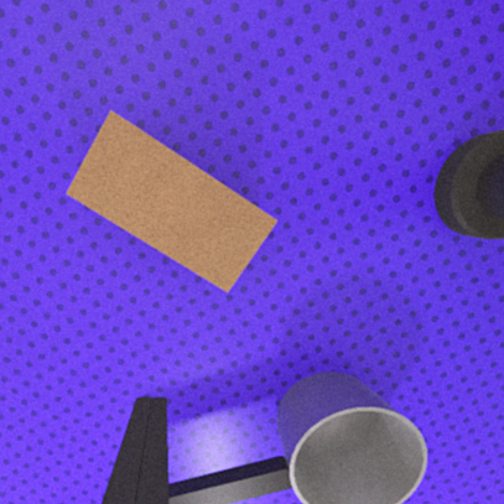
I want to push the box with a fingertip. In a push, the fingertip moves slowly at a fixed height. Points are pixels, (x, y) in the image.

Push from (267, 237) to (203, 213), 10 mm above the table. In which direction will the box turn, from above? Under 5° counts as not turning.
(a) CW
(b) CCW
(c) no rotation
c
